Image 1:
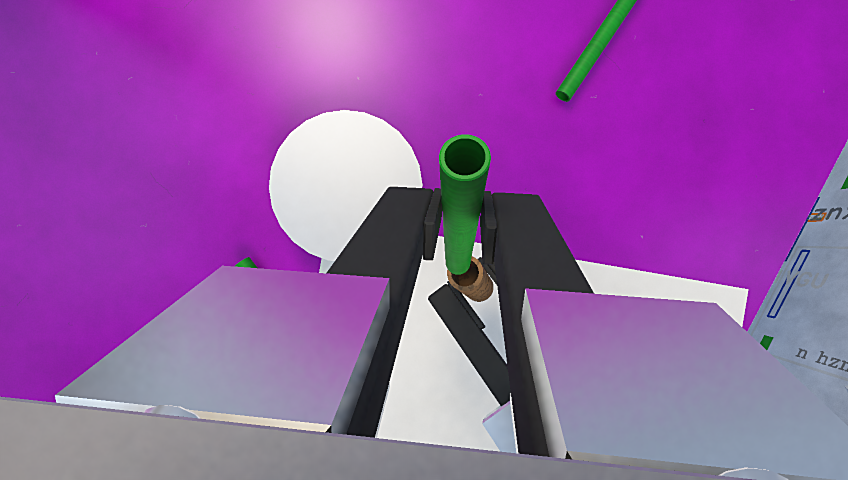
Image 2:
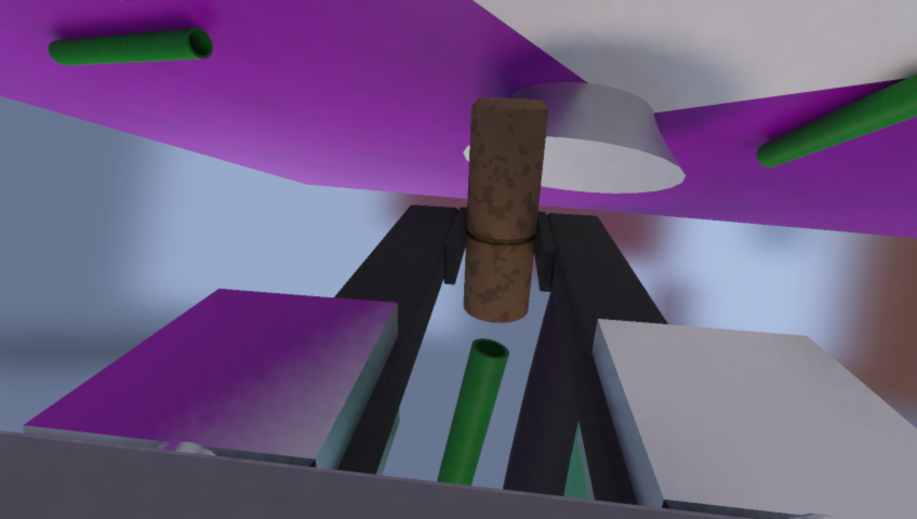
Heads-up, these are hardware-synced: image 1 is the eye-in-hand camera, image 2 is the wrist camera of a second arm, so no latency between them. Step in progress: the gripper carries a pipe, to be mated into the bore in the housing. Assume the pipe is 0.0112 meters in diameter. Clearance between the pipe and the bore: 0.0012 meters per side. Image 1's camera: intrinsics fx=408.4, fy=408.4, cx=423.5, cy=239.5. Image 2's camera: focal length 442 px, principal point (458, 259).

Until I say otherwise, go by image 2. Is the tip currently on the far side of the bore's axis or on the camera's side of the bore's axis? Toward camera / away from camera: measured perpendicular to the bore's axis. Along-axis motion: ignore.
Far side

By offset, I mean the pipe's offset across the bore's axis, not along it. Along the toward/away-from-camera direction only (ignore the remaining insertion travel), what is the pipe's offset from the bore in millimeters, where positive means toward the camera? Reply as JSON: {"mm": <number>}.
{"mm": -2.2}

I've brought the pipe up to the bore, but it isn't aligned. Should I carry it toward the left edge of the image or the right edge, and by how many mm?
The right edge, 0.6 mm

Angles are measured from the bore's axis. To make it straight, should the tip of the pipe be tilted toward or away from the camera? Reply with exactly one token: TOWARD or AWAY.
TOWARD

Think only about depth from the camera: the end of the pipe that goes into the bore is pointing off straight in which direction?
Away from the camera

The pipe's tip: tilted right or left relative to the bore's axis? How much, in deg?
10° right
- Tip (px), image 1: (457, 262)
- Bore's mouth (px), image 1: (464, 272)
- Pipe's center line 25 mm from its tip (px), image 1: (458, 248)
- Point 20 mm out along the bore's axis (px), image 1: (457, 264)
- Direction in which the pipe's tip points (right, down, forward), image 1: [0.06, 0.28, 0.96]
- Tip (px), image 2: (490, 348)
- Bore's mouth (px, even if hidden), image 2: (495, 306)
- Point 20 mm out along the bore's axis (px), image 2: (491, 367)
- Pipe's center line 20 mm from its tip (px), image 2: (475, 405)
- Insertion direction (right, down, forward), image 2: [0.03, -0.93, -0.37]
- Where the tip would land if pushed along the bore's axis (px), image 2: (493, 302)
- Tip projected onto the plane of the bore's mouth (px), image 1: (463, 268)

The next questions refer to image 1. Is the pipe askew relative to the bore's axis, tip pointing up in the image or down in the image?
Down
